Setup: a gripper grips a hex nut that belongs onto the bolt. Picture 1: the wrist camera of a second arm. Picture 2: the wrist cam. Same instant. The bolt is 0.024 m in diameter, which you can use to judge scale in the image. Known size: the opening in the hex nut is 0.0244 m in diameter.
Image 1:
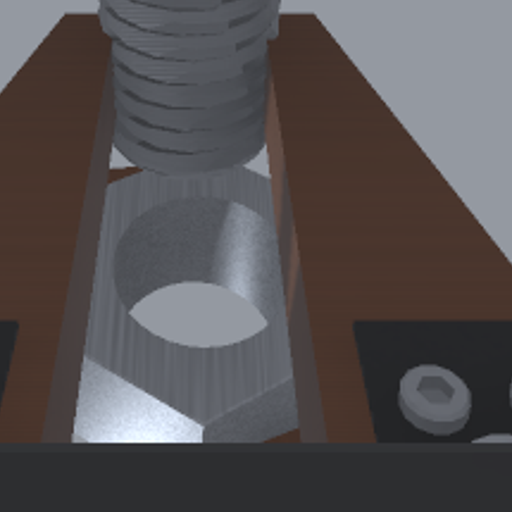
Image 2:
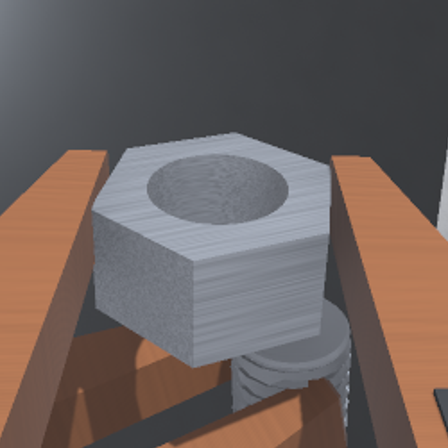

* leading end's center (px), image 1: (202, 265)
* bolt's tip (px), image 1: (189, 123)
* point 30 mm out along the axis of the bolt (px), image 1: (190, 263)
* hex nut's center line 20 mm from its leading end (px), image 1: (196, 350)
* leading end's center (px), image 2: (215, 282)
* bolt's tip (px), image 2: (290, 323)
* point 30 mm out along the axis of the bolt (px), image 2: (291, 188)
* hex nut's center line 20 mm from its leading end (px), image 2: (217, 188)
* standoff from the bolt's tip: 12.7 mm
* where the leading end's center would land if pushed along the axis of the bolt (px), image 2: (218, 338)
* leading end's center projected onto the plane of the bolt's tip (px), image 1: (202, 200)
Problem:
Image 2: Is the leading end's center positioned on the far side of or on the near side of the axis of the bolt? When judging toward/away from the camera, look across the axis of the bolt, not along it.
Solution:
near side
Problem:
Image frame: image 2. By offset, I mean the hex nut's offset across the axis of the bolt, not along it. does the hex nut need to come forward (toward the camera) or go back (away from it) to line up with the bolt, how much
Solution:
back, 4.1 mm
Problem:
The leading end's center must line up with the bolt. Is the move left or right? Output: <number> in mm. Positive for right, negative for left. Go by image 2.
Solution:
+14.0
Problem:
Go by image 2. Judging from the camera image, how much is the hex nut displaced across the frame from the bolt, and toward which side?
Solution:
14.0 mm toward the left
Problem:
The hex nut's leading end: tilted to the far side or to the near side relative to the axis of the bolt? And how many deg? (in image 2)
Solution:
far side, 1°
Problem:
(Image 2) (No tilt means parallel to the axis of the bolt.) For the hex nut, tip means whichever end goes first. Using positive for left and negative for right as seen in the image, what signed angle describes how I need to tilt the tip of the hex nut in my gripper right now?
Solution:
-3°
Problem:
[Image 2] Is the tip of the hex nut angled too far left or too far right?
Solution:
Too far left
